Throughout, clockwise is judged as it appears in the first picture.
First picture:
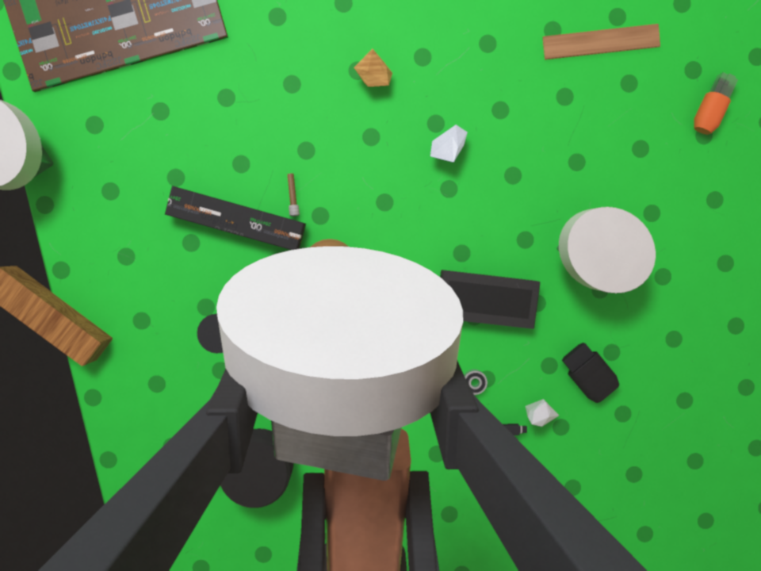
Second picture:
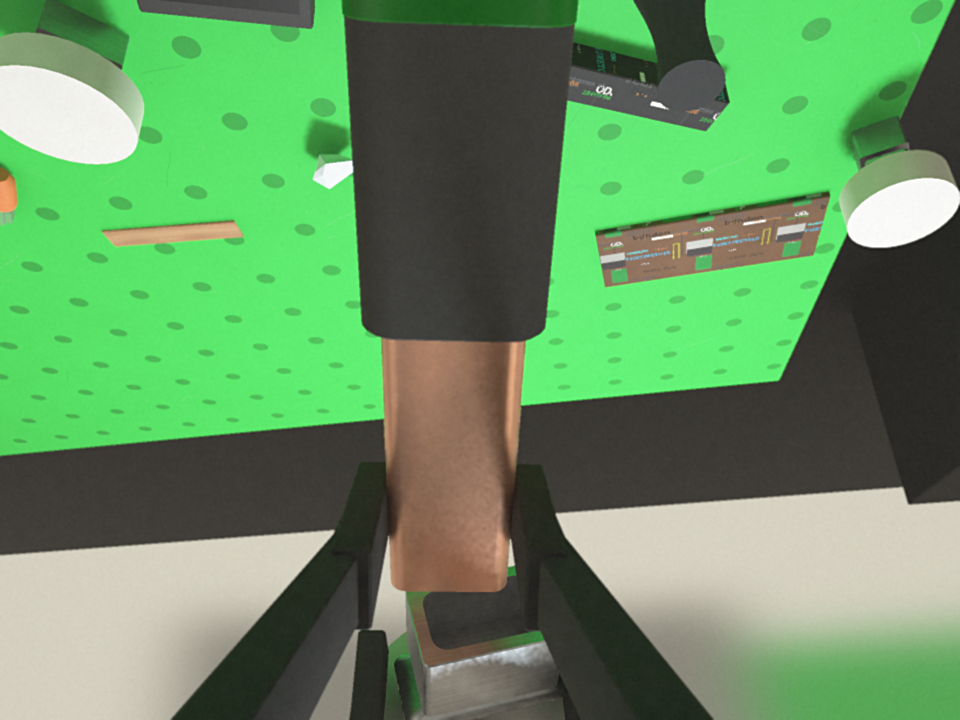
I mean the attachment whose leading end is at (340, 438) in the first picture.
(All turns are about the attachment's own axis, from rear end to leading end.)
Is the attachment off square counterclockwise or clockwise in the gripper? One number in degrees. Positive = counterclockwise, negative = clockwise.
-14

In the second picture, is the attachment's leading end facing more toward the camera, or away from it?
toward

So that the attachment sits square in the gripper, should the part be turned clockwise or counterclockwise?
counterclockwise

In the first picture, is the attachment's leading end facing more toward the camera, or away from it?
away
